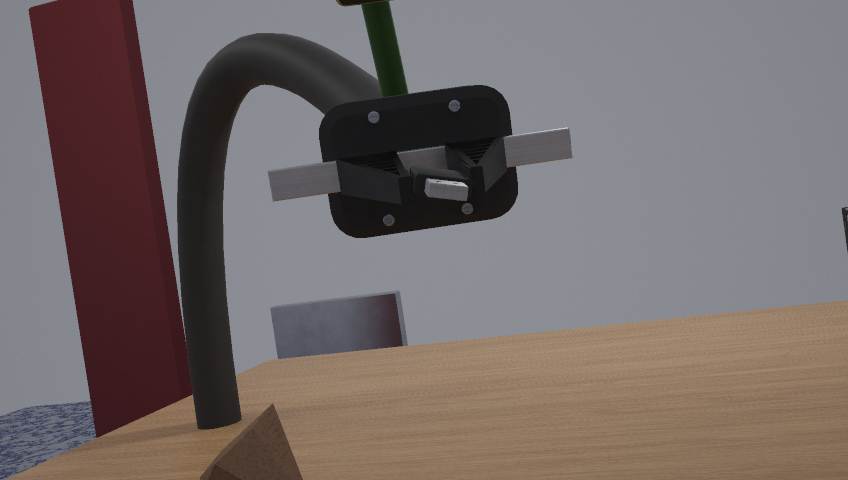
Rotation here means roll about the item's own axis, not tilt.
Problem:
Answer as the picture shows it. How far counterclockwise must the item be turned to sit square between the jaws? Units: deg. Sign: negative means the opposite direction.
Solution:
+15
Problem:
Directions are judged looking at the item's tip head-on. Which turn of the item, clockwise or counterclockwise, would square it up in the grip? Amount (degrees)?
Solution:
15° counterclockwise
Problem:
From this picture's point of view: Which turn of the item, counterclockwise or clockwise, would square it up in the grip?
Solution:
Counterclockwise
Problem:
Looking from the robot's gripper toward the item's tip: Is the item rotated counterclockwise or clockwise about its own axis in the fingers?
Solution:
Counterclockwise
